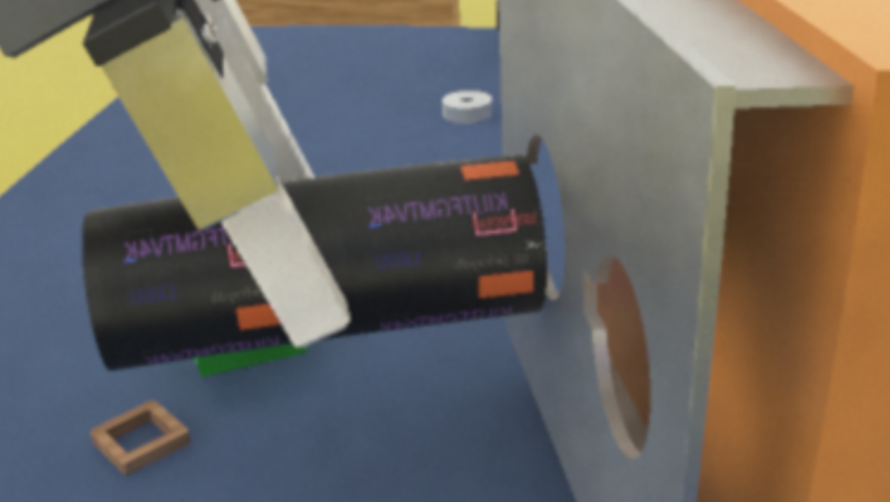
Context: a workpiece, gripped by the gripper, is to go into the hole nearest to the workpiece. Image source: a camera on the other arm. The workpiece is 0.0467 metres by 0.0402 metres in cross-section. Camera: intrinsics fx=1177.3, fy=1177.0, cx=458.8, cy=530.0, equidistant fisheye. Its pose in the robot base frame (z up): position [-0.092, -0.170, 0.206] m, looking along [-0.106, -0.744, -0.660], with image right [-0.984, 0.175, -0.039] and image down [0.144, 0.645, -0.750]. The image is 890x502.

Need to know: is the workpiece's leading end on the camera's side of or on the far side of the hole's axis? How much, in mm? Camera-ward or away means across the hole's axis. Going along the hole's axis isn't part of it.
Unclear from this view: somewhere between 3 mm to the far side and 15 mm to the far side. A closer look or another angle would help.
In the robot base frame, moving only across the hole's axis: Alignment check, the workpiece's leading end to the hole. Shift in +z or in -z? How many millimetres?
+z, 7 mm
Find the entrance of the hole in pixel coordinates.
[543, 217]
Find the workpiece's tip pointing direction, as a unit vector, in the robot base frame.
[-1.00, 0.00, 0.00]
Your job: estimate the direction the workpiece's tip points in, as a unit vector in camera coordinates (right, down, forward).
[0.98, -0.14, 0.11]
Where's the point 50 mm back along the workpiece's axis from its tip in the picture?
[328, 257]
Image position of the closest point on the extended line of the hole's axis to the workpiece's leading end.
[532, 218]
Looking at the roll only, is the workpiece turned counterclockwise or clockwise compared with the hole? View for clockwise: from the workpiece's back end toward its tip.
counterclockwise
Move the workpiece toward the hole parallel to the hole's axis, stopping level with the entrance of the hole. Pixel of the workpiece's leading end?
[538, 232]
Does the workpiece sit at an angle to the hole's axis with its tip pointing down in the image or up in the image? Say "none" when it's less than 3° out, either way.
none
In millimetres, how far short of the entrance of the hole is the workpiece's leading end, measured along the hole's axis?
3 mm
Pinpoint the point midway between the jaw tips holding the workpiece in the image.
[314, 269]
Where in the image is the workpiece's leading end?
[528, 233]
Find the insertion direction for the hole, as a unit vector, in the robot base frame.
[-1.00, 0.00, 0.00]
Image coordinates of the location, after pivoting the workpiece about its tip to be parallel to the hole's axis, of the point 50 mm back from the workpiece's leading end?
[328, 257]
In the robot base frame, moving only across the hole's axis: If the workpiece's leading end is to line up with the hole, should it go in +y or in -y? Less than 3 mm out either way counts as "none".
+y
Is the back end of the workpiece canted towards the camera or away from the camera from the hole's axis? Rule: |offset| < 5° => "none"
none
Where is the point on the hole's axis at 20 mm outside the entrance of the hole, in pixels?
[462, 225]
